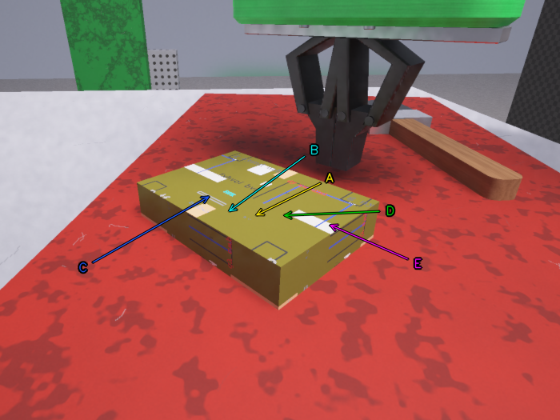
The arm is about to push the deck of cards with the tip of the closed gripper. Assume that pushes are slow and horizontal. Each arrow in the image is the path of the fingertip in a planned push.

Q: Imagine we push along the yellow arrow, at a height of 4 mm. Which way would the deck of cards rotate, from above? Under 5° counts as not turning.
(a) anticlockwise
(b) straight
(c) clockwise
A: b
